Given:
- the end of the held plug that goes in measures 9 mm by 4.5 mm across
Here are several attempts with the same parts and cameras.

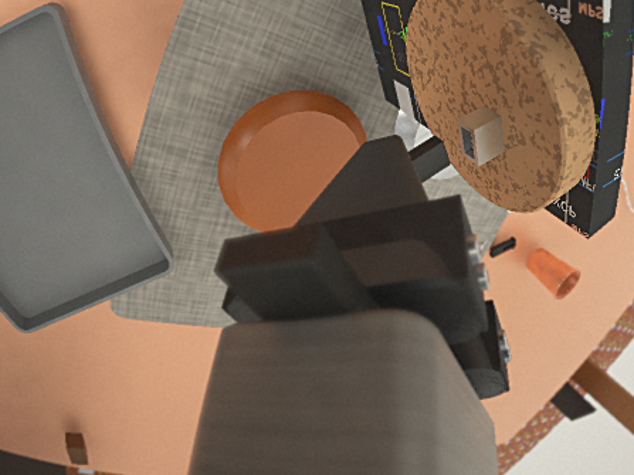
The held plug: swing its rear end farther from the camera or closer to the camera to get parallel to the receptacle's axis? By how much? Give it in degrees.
6° closer
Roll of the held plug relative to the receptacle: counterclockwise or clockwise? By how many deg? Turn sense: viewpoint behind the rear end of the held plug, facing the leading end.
0°
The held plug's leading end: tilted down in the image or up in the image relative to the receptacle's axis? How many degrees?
5° up

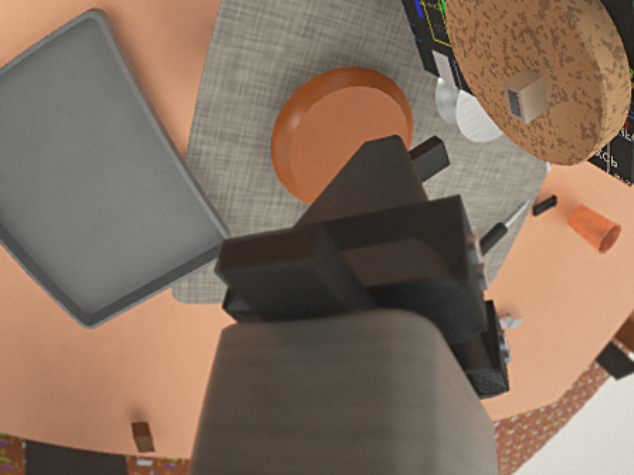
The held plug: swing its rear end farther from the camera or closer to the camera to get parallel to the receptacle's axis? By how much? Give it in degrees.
0°
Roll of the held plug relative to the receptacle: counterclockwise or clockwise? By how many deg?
0°
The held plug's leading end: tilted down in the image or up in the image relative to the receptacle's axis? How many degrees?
0°

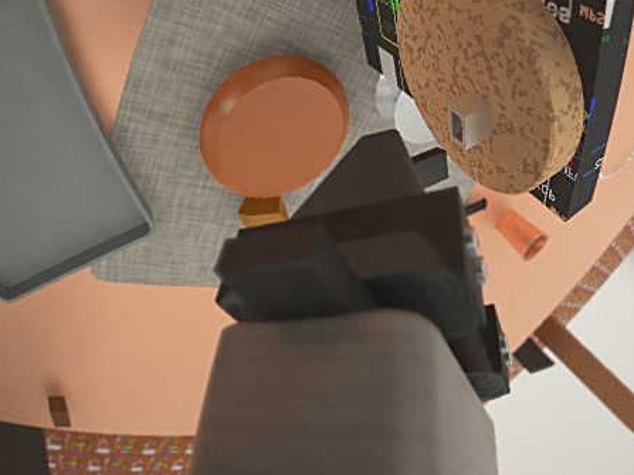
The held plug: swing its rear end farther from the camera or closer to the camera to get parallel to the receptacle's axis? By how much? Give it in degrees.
10° farther
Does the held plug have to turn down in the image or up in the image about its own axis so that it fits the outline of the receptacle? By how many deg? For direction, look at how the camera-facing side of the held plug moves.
16° down
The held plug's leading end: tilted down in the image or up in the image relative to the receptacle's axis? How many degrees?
6° down

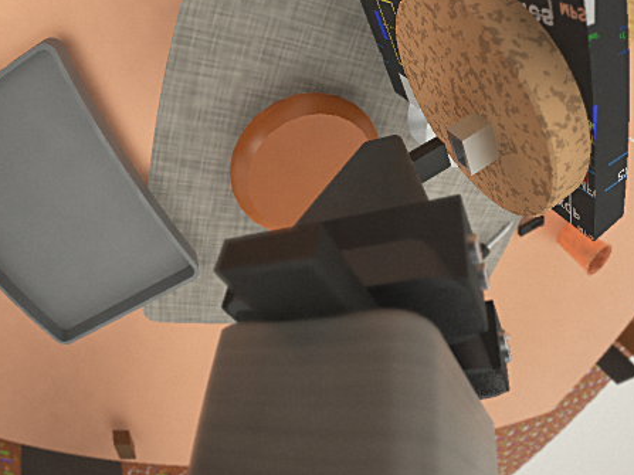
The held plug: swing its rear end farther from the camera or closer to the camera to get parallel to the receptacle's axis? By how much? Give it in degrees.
2° closer
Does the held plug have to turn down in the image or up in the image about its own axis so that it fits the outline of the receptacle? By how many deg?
2° up
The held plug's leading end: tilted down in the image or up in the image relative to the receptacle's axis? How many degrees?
1° down

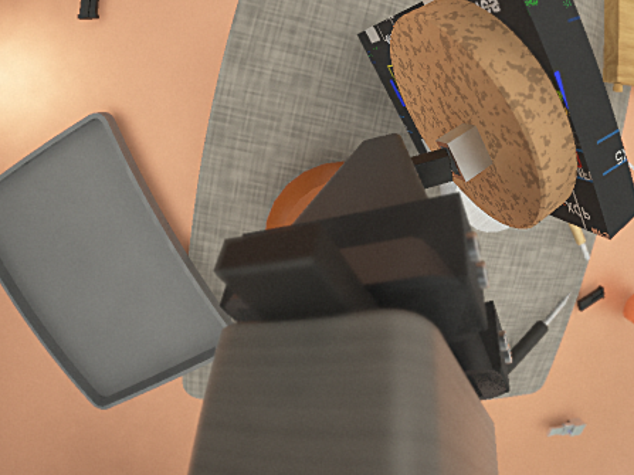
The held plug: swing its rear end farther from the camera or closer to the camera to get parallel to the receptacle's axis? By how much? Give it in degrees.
10° closer
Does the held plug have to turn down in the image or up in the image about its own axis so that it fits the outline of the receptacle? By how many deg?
21° up
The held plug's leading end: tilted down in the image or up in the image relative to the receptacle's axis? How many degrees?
18° down

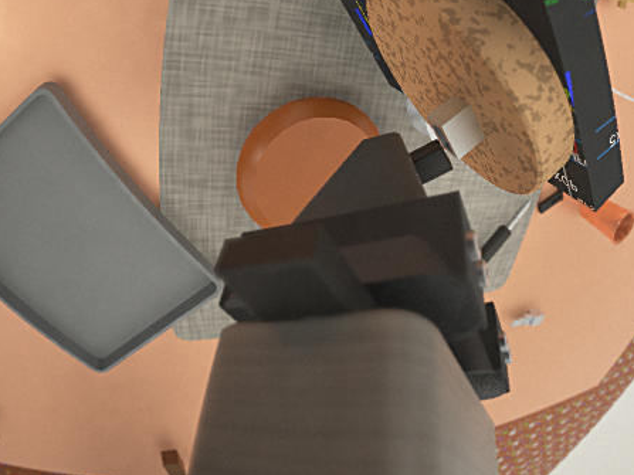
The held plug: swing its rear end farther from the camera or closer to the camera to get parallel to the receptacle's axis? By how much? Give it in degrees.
18° closer
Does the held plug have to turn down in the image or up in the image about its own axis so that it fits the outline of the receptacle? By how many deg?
2° up
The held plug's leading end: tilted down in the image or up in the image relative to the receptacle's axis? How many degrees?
12° down

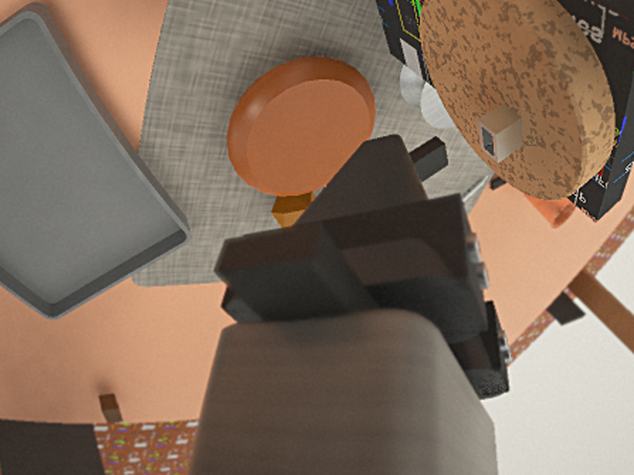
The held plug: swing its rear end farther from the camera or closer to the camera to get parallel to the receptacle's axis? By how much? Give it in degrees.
3° farther
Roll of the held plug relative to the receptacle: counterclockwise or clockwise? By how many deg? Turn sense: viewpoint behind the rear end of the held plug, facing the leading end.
2° counterclockwise
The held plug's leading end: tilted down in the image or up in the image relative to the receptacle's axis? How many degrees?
0°
